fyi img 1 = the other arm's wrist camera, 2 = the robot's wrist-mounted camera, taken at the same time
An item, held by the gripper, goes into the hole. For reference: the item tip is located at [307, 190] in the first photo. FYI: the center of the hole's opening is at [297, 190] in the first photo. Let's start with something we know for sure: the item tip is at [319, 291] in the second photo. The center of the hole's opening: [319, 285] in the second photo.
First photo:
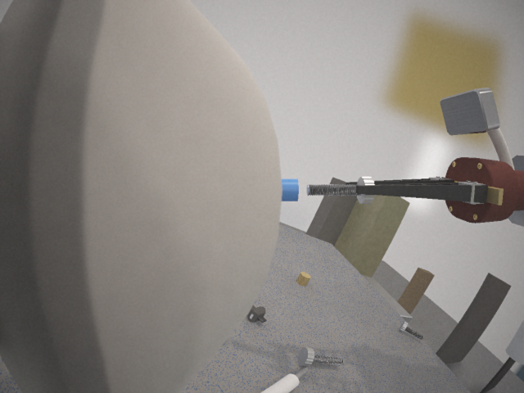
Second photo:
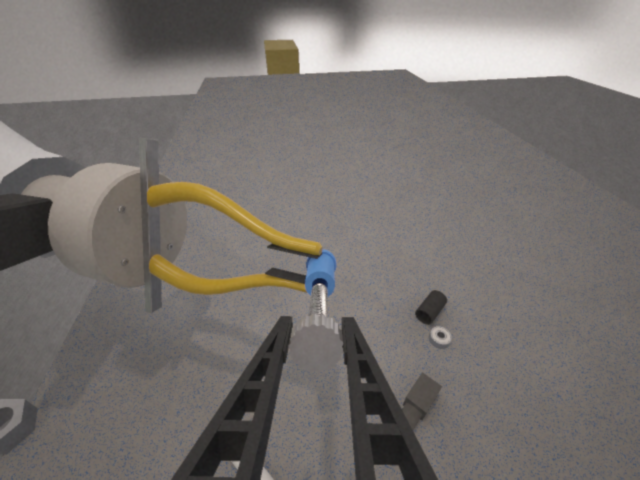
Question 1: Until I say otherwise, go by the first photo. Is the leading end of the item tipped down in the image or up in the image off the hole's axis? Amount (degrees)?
0°
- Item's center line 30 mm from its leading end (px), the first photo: [349, 190]
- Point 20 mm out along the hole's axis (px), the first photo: [326, 190]
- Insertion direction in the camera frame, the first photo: [-1.00, 0.00, 0.04]
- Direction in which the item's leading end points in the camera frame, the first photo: [-1.00, 0.00, 0.04]
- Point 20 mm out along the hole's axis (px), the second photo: [318, 304]
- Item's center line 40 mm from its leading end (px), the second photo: [316, 339]
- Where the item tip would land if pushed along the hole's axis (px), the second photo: [319, 285]
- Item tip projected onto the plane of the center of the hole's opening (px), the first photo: [297, 190]
